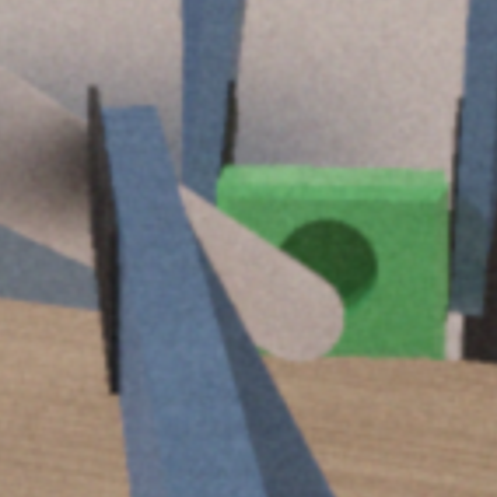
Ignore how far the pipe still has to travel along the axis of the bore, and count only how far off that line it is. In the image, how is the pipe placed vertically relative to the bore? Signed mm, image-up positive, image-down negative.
-2.6 mm

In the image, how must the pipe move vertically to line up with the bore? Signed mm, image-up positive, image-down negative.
+2.6 mm

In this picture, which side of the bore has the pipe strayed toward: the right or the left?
It has strayed toward the left.

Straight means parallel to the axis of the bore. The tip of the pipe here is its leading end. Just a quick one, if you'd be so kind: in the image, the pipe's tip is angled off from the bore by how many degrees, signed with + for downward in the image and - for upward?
+17.8°

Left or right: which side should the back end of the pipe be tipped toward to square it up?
Right
